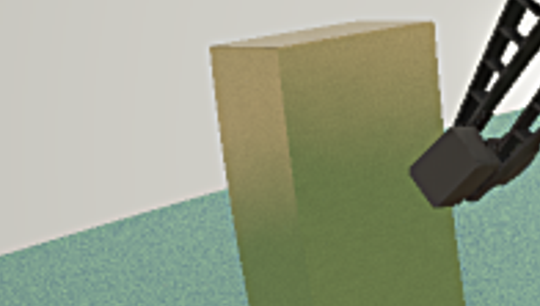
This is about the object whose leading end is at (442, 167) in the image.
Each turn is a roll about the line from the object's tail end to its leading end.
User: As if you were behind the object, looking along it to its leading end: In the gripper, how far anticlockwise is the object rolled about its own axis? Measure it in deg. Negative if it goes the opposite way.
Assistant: 11
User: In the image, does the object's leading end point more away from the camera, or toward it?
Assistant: Toward
